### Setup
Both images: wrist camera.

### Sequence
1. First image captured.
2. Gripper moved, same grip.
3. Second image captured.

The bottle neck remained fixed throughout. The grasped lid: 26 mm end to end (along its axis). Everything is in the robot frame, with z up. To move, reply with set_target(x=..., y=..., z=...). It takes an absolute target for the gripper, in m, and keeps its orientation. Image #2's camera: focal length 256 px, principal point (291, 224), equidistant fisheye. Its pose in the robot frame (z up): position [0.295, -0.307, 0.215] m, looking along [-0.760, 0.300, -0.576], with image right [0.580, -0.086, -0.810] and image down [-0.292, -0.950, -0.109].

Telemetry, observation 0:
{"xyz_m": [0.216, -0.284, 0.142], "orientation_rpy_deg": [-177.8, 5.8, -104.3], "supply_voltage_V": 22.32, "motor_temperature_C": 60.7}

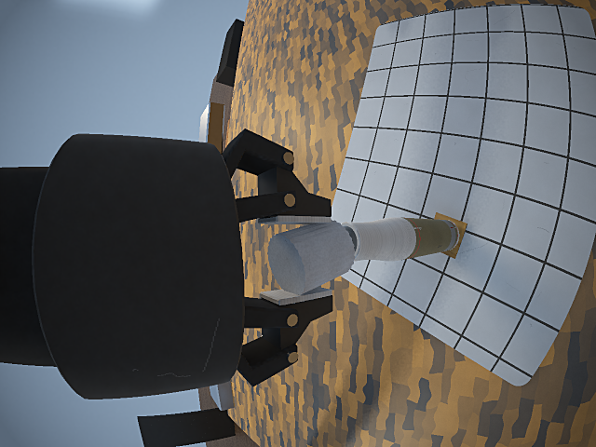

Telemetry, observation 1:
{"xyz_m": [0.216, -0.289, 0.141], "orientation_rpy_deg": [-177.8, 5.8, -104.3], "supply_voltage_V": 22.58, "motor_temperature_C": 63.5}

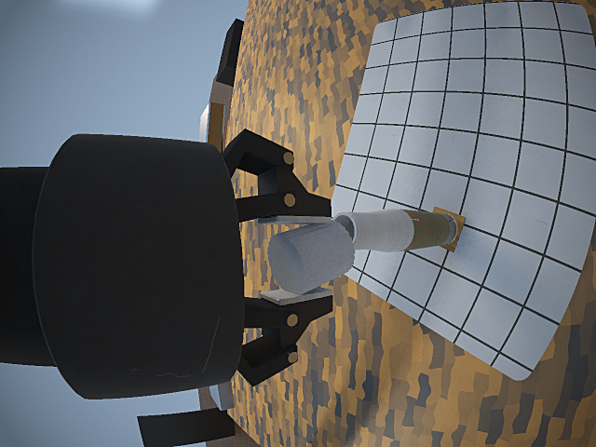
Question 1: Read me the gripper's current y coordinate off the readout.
-0.289
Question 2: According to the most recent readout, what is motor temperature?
63.5 C
